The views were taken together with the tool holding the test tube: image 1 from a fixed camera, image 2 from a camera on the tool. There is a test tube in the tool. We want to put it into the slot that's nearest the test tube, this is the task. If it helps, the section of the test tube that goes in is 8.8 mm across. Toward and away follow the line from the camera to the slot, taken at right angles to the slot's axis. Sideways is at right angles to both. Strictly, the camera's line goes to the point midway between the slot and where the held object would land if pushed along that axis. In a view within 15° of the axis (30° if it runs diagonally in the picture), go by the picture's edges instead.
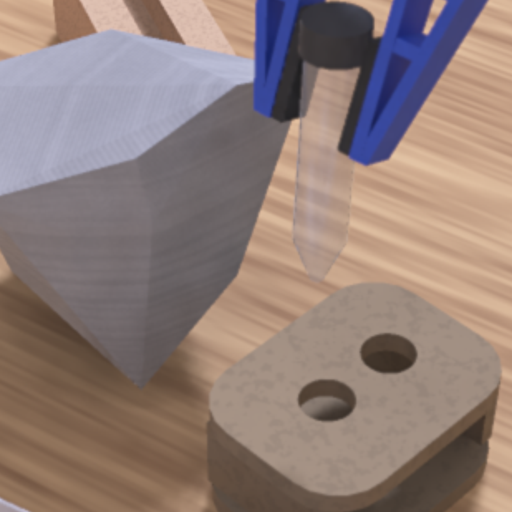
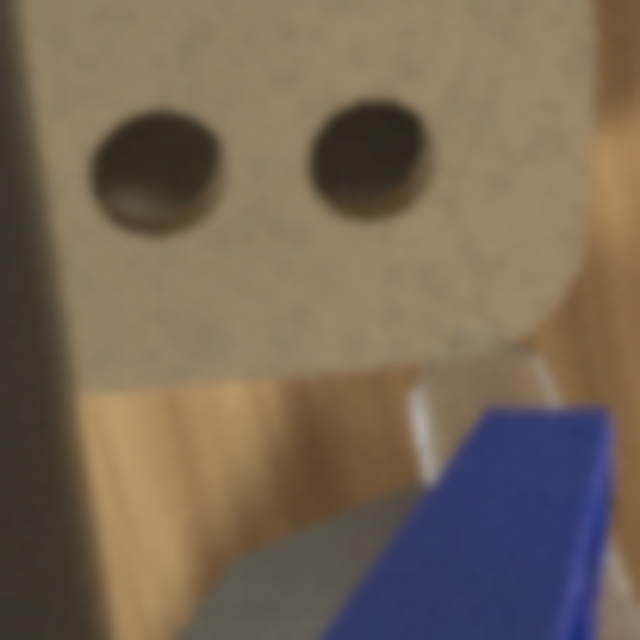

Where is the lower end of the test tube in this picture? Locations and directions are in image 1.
(316, 278)
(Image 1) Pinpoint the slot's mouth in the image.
(327, 400)
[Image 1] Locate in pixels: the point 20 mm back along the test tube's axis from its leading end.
(325, 171)
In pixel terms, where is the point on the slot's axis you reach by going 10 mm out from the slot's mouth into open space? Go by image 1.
(329, 359)
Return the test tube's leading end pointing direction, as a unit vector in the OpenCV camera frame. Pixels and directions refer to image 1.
[-0.03, 0.71, 0.70]
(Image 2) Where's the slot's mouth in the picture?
(373, 161)
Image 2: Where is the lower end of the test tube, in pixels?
(465, 342)
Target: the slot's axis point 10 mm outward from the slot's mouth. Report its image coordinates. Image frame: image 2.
(402, 207)
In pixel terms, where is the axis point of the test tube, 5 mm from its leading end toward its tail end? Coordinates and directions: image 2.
(476, 379)
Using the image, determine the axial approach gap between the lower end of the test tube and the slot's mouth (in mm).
26.5
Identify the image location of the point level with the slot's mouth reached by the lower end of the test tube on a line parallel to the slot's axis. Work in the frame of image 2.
(378, 199)
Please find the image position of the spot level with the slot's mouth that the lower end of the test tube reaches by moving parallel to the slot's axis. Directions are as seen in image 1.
(311, 392)
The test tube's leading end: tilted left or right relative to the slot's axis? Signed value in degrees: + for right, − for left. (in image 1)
-2
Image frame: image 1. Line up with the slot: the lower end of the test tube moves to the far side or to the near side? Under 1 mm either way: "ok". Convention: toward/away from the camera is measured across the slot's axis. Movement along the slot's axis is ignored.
near side
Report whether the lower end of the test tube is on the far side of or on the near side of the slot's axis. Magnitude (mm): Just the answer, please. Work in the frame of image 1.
1.8 mm to the far side
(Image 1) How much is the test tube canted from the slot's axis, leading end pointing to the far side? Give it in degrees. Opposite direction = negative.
-7
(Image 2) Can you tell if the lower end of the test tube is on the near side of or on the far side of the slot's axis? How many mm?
3.0 mm to the far side
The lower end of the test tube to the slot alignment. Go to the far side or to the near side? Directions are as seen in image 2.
near side
